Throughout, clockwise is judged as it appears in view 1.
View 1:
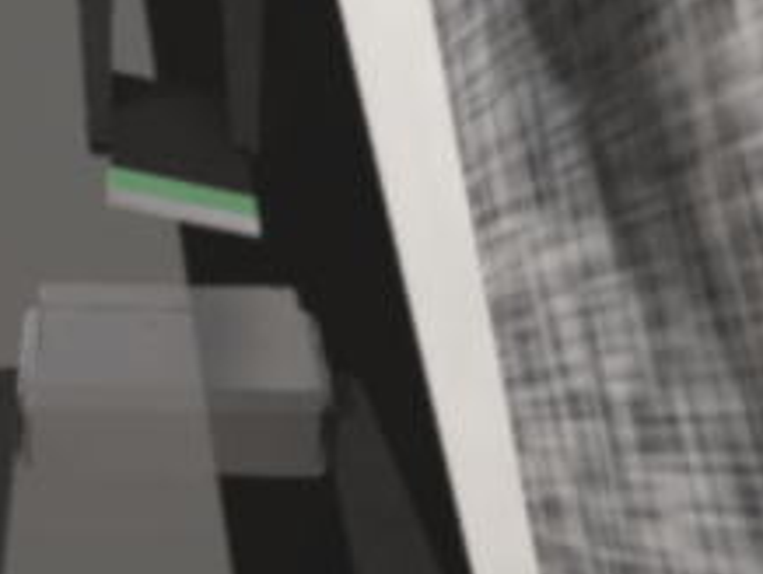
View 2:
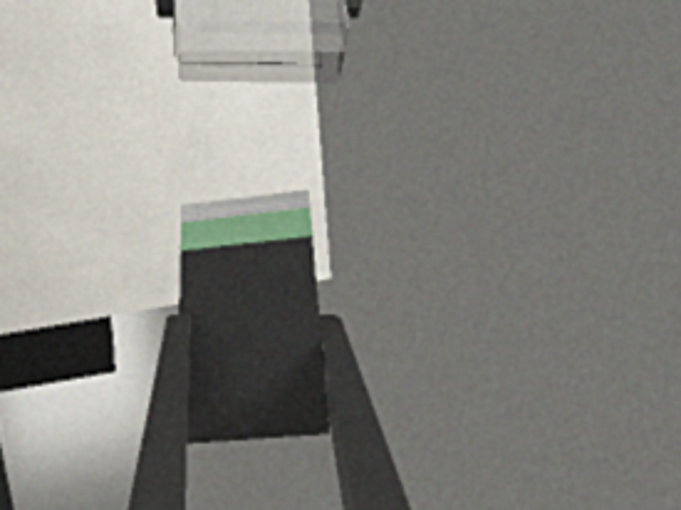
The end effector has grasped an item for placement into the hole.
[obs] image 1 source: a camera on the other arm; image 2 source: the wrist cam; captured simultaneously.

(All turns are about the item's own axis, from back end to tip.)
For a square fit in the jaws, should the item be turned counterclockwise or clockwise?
counterclockwise
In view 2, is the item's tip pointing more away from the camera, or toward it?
away
